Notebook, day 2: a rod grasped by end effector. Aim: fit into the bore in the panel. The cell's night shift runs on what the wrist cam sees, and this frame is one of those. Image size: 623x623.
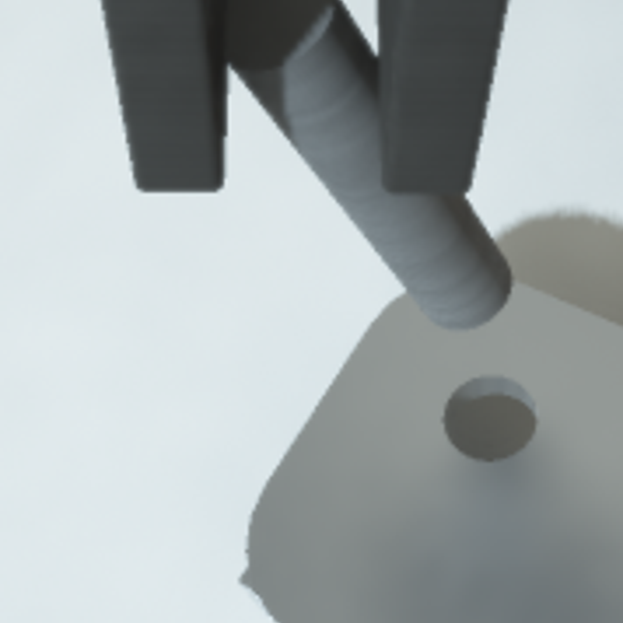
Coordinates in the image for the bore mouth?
(489, 417)
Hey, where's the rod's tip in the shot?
(465, 286)
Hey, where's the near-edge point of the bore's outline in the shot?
(500, 459)
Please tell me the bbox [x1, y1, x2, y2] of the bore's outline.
[443, 375, 536, 461]
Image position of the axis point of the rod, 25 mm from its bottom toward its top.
(400, 195)
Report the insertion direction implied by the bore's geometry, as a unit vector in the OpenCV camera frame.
[0.23, 0.51, 0.83]
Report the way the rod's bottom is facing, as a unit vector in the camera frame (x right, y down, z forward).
[0.41, 0.45, 0.79]
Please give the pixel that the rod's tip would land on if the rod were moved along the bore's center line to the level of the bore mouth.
(488, 380)
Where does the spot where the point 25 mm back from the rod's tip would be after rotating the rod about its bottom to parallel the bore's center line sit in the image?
(439, 183)
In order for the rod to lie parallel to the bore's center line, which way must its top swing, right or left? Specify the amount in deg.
11° right
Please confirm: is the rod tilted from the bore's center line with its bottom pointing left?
no
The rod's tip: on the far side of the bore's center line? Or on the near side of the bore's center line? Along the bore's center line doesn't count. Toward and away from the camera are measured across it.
far side
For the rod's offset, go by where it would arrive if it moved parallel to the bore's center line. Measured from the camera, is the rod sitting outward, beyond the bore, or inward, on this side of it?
Outward
